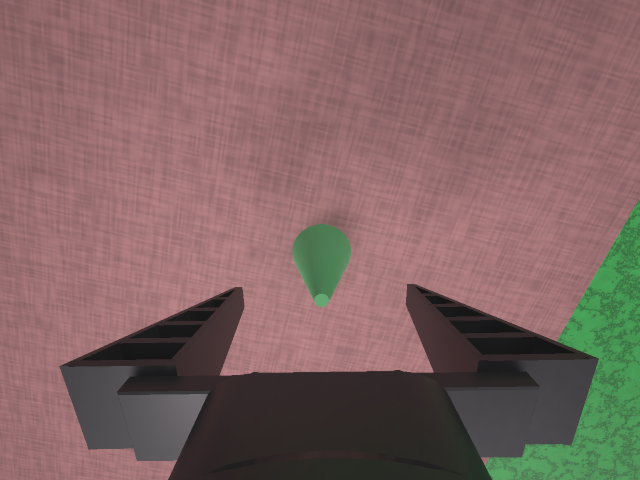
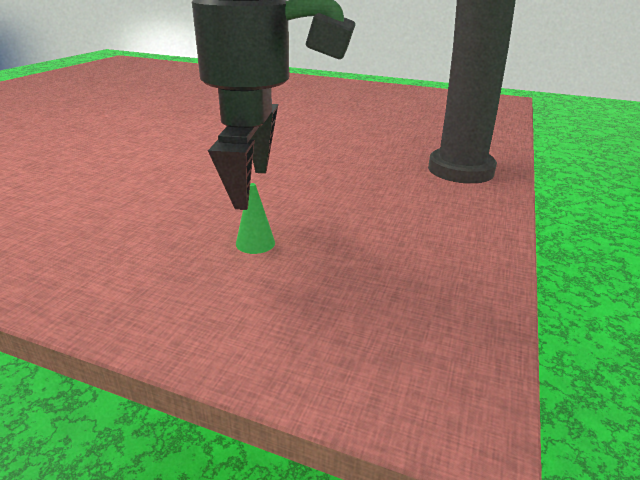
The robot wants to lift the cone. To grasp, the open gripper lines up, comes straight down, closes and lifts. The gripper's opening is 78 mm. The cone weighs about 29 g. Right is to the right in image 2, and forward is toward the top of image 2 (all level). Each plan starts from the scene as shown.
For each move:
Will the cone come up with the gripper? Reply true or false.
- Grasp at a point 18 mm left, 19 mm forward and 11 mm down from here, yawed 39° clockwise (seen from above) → false
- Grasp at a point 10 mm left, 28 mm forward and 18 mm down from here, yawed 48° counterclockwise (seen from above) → false
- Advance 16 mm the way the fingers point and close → true
